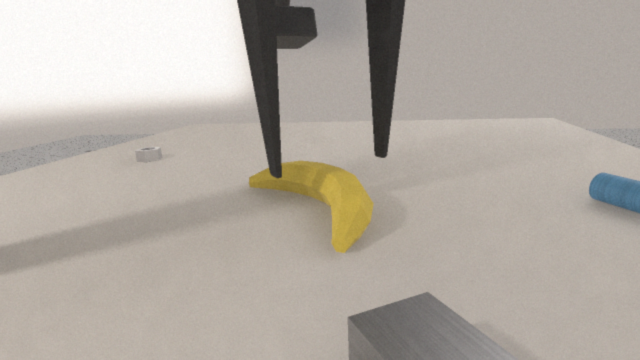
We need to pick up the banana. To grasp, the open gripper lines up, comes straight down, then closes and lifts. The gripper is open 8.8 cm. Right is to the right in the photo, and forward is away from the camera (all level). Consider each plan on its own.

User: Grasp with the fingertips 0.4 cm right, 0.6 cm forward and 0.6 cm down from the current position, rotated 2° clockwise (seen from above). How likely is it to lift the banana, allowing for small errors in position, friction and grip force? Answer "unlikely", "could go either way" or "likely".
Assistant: could go either way

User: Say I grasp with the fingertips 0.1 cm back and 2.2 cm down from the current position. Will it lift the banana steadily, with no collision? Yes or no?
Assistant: Yes
